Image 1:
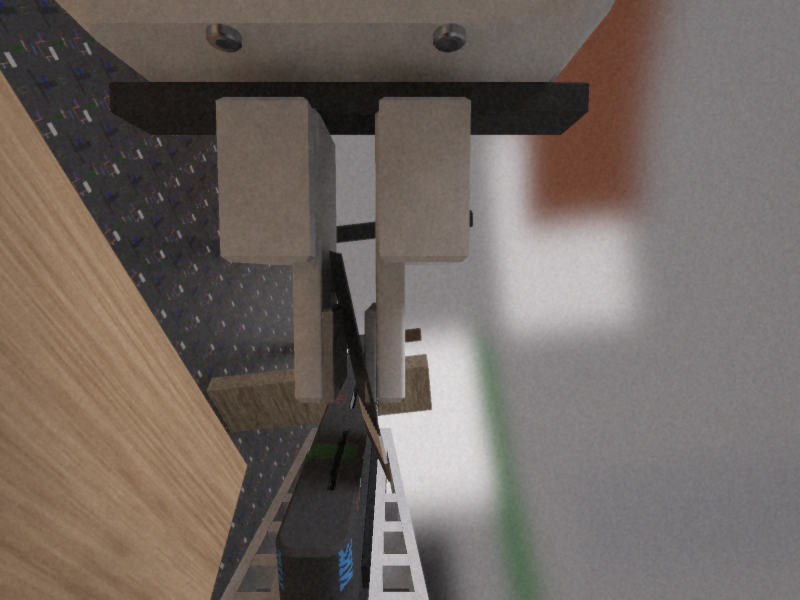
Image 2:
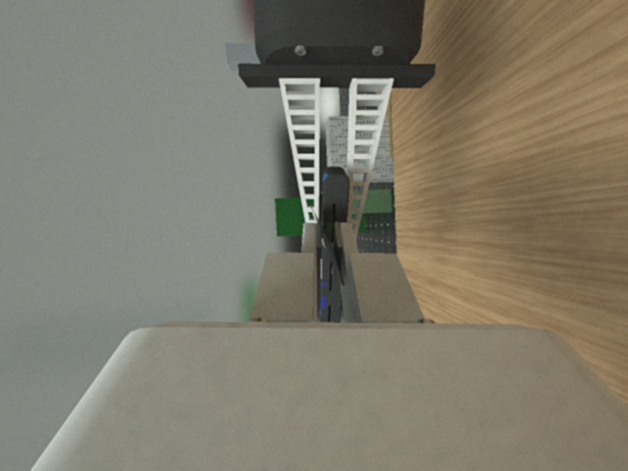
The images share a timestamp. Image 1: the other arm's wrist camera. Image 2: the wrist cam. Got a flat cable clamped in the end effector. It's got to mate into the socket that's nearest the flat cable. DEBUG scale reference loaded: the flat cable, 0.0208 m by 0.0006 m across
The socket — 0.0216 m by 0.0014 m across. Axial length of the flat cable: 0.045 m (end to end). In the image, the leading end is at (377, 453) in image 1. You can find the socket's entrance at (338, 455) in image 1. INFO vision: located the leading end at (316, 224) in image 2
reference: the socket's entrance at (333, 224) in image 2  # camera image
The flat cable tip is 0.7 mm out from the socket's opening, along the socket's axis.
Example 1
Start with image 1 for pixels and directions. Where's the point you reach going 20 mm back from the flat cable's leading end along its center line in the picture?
(358, 368)

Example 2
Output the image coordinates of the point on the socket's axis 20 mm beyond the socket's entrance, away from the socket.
(335, 369)

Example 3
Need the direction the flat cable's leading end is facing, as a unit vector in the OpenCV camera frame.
[0.18, 0.96, 0.21]

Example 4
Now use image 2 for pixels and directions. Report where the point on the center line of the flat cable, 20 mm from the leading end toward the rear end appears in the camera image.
(325, 242)

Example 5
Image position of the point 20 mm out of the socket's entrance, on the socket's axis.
(336, 242)

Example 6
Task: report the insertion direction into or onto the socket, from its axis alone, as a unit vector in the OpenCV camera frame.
[0.01, -0.44, 0.90]

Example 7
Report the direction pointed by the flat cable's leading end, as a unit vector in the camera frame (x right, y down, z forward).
[-0.18, -0.44, 0.88]

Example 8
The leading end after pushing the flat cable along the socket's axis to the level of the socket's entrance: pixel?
(316, 223)

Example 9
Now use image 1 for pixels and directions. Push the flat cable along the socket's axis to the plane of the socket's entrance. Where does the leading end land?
(377, 456)

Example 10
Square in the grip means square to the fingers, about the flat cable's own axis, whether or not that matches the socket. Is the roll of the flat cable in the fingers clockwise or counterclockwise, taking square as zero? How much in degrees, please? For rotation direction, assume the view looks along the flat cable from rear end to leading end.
17.1° counterclockwise

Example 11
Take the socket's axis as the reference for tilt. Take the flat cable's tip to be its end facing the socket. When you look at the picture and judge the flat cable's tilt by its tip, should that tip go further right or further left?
The tip should go further left.

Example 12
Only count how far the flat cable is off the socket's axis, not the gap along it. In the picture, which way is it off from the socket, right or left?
right

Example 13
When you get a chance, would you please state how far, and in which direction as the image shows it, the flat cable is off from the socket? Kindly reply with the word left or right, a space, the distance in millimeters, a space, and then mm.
right 8.4 mm

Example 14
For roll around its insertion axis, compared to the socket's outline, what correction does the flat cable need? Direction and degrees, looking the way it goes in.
Clockwise 17.0°

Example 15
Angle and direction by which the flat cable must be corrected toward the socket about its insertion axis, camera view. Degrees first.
17.0° clockwise

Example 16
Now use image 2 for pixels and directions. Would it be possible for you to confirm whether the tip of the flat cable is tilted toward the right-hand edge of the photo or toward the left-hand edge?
It is tilted toward the left-hand edge.

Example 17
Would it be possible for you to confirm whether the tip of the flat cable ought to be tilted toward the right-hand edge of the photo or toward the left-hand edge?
It ought to be tilted toward the right-hand edge.
